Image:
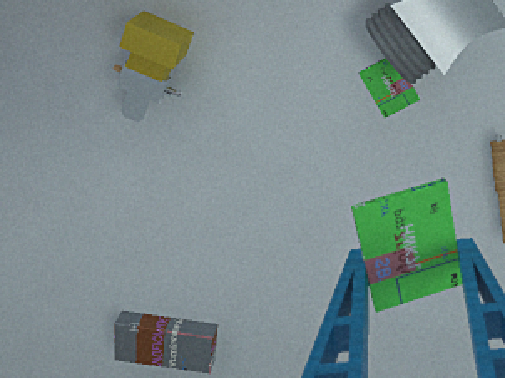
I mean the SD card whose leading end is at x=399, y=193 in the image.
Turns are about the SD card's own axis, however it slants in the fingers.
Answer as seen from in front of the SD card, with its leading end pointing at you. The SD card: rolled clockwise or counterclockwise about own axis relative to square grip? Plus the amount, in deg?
Counterclockwise, 16°
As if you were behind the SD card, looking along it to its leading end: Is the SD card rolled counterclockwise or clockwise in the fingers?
Clockwise
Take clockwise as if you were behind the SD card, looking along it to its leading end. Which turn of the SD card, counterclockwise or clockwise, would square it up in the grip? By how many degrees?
Counterclockwise, 16°
